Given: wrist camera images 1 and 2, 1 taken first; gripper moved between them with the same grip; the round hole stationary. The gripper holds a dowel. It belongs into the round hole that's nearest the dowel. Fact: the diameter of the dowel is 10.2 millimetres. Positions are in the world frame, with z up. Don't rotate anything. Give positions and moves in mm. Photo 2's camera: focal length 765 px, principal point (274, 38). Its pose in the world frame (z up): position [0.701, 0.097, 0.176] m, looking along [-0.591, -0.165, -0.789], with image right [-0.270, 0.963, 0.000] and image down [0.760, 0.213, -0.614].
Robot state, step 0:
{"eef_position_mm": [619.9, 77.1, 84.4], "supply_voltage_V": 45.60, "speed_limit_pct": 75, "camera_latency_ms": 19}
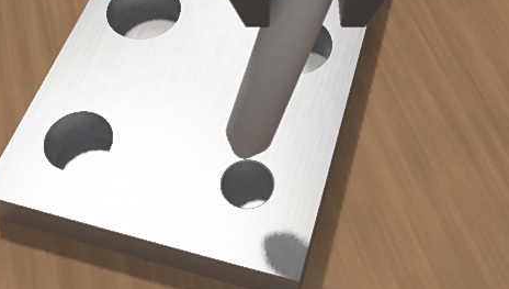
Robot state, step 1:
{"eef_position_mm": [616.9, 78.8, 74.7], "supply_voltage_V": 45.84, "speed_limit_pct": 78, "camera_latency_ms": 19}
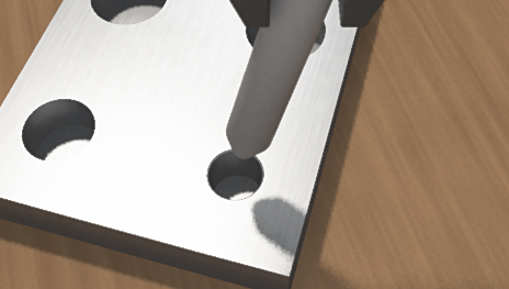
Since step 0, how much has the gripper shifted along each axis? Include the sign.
[-3.0, 1.7, -9.7]
